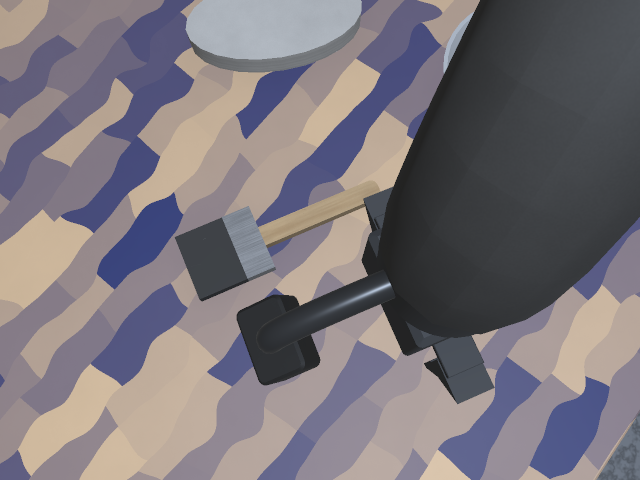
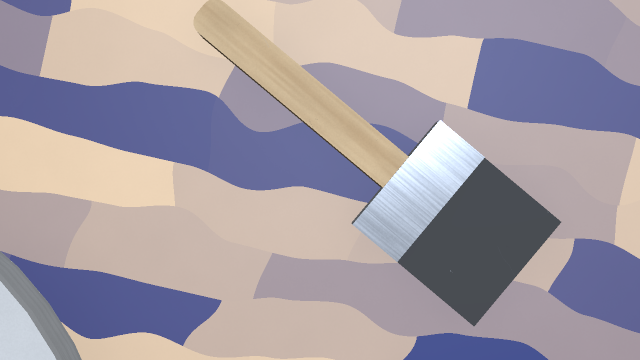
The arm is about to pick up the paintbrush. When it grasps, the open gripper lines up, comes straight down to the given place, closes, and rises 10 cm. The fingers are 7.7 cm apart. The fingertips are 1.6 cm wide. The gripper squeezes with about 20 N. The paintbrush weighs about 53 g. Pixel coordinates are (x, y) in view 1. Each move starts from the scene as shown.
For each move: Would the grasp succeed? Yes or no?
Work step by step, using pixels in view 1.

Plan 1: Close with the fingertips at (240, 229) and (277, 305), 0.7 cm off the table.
Way in: a finger hits the paintbrush at (247, 223).
Answer: No

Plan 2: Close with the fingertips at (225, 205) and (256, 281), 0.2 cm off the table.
Way in: clear.
The fingers overlap it by 1.1 cm from their tips.
Width at the pads: 6.1 cm
Once gripped, the pads press on it head-on.
Weight: about 53 g
Center of mass: (259, 238), 2.0 cm horizontally from the middle of where it's gripped
The pads can hold that.
Answer: Yes

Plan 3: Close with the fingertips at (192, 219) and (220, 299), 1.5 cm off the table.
Way in: clear.
Between the pads: nothing. They close 0.3 cm short of it.
Answer: No

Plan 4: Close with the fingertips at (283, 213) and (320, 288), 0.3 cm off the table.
Way in: clear.
The fingers overlap it by 0.9 cm from their tips.
Width at the pads: 2.2 cm
Once gripped, the pads press on it head-on.
Weight: about 53 g
Center of mass: (259, 238), 2.9 cm horizontally from the middle of where it's gripped
The pads can hold that.
Answer: Yes

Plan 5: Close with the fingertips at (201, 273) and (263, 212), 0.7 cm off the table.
Way in: a finger hits the paintbrush at (193, 267).
Answer: No
